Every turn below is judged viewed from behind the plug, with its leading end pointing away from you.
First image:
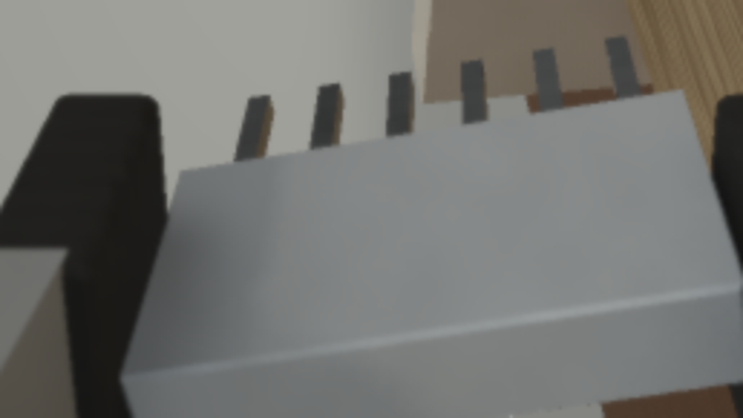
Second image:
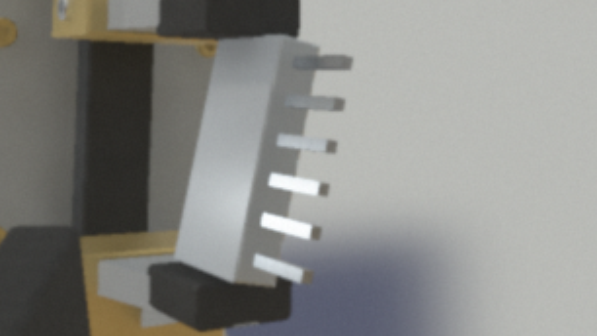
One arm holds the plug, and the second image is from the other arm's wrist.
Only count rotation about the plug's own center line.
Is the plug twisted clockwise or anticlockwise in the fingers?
anticlockwise
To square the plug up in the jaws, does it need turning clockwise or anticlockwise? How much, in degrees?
clockwise, 11°
